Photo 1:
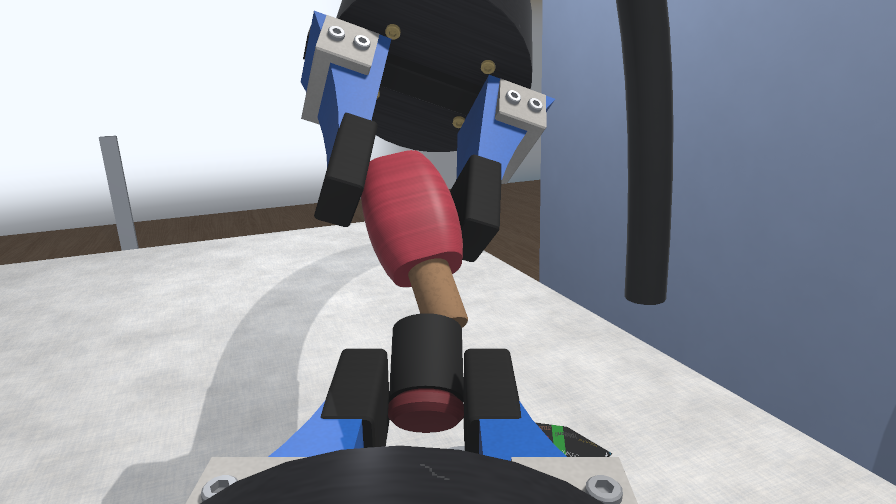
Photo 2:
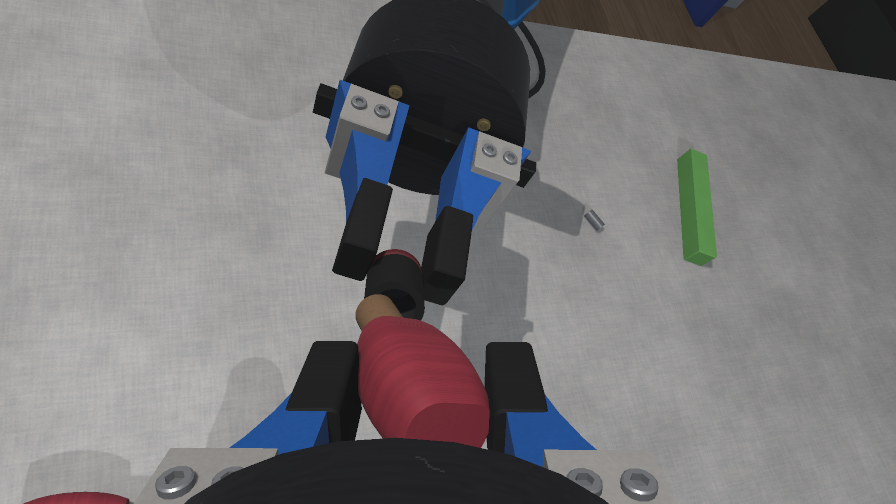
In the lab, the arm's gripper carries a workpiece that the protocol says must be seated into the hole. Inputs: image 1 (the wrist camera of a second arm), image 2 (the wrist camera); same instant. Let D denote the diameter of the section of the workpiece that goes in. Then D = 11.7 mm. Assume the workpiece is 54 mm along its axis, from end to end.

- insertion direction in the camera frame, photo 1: [0.01, 0.81, -0.59]
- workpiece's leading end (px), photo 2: [374, 311]

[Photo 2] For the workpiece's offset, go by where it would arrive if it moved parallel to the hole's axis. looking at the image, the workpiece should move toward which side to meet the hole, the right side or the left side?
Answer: the right side

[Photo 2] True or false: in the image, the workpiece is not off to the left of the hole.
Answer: False
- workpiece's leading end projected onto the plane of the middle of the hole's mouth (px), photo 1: [447, 333]
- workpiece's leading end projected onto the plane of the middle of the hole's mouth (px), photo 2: [374, 308]
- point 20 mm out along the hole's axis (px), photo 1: [428, 267]
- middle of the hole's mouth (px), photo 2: [394, 308]
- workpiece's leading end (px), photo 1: [447, 327]
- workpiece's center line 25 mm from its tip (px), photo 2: [402, 358]
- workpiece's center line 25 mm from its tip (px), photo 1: [421, 248]
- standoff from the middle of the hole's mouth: 1.9 mm

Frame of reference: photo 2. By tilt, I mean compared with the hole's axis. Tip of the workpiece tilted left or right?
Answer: Left

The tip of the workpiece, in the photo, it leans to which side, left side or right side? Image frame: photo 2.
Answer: left
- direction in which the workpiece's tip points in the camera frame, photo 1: [0.30, 0.83, -0.47]
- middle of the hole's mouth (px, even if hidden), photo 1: [427, 330]
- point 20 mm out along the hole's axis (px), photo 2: [393, 347]

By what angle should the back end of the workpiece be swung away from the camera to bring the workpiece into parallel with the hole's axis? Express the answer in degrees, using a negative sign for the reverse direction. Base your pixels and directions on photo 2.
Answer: 2

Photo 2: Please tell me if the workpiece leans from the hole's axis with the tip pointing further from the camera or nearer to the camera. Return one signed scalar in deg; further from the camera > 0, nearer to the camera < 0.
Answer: 2

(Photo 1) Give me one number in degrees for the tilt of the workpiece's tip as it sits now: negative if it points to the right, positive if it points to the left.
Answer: -17°

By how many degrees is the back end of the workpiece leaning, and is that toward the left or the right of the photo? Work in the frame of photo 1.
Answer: 17°, toward the left.

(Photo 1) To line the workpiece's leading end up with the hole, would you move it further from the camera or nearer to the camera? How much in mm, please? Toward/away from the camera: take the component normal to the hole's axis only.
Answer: 1.5 mm nearer

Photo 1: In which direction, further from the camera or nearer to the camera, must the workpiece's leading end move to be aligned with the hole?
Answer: nearer
